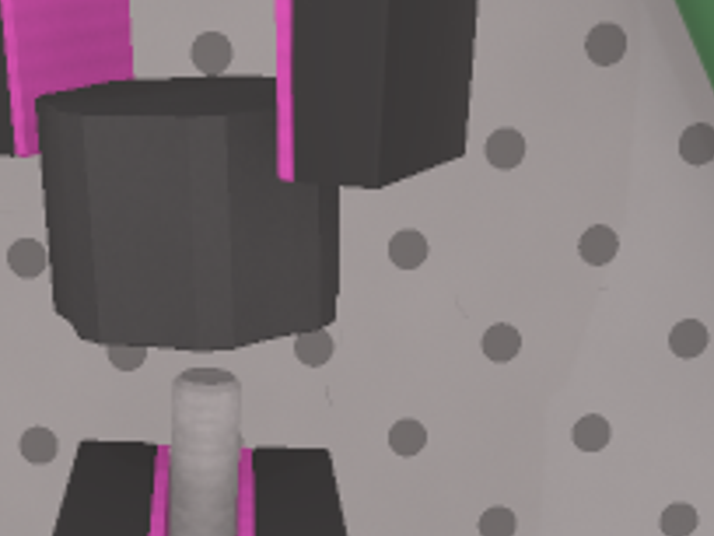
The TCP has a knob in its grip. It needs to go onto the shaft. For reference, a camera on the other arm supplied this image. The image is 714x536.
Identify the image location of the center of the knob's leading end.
(200, 308)

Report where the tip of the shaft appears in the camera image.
(207, 376)

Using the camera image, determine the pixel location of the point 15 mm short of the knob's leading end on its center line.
(194, 174)

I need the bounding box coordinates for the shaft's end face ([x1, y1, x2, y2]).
[179, 367, 235, 384]

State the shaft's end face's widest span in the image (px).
56

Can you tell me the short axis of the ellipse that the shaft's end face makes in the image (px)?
17

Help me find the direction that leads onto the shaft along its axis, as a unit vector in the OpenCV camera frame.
[-0.05, 0.92, 0.40]

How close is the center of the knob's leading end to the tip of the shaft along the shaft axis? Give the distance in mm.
8.3 mm

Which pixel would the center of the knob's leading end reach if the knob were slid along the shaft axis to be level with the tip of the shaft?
(198, 378)

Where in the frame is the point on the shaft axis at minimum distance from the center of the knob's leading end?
(209, 306)

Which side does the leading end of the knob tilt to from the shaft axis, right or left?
right

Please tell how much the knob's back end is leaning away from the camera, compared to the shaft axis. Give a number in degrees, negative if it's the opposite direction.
-1

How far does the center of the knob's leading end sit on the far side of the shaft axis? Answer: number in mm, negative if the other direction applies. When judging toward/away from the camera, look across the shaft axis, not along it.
-1.2

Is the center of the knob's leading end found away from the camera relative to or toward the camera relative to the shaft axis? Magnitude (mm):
1.2 mm toward
